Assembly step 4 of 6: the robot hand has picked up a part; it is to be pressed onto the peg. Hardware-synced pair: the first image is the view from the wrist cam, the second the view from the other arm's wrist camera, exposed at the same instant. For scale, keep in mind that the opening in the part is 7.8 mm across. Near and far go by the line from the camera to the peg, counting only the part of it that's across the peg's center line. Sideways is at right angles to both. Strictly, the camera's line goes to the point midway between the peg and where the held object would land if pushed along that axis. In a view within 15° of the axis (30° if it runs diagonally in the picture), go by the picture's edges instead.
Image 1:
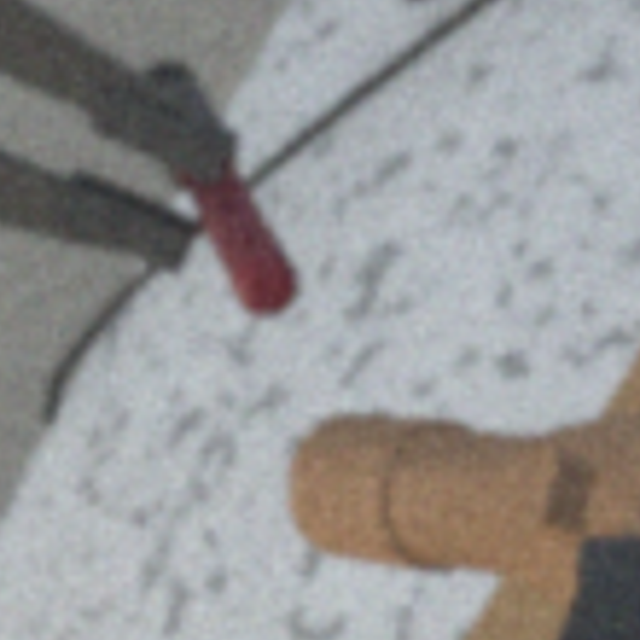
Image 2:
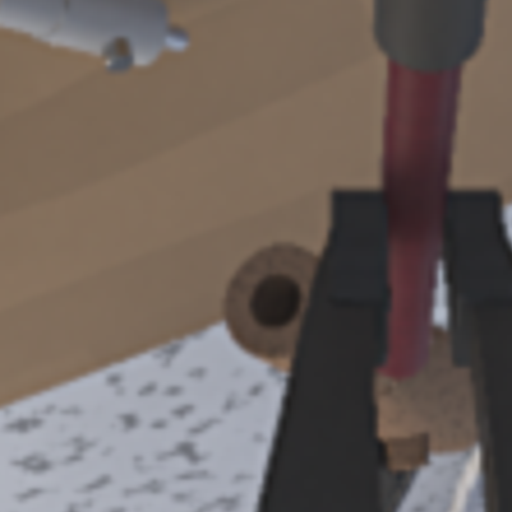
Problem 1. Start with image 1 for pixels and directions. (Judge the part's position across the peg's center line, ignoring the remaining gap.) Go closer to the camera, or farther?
Closer.
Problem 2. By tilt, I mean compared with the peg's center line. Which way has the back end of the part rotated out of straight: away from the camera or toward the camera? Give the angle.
Toward the camera, 4°
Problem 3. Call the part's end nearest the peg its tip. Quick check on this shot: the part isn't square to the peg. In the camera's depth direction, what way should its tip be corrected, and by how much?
Toward the camera, 4°
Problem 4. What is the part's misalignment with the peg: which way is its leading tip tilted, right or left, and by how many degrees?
Left, 30 degrees
